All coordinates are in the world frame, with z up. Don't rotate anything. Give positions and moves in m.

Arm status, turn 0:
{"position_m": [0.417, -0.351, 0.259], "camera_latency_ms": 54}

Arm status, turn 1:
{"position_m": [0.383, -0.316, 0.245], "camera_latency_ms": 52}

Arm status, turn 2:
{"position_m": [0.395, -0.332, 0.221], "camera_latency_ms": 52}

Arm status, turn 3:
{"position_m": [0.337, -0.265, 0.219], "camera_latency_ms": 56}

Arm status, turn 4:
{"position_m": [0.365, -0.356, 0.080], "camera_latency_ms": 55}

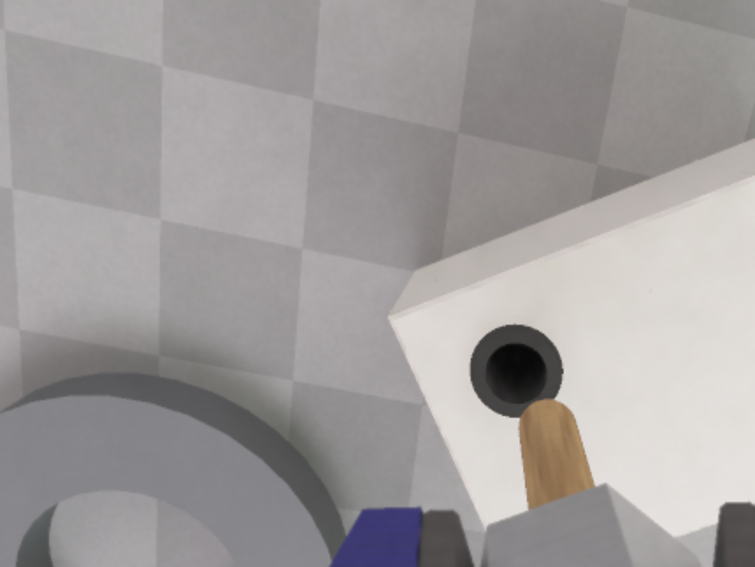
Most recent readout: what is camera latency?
55 ms
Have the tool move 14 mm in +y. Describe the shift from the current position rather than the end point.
[0.000, 0.014, 0.000]
